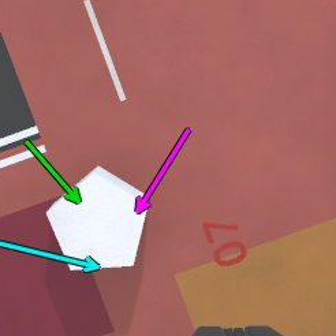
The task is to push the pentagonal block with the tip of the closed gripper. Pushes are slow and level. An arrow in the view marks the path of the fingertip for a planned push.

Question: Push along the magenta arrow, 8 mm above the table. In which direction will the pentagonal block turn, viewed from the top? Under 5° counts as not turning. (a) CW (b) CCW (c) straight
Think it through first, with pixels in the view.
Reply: The push goes from [188, 130] to [138, 210].
In the view, it goes mostly down.
The center of mass is at [100, 220].
The push's line passes right of the center of mass.
Pushing down, right of the center of mass, turns it clockwise.
Answer: a
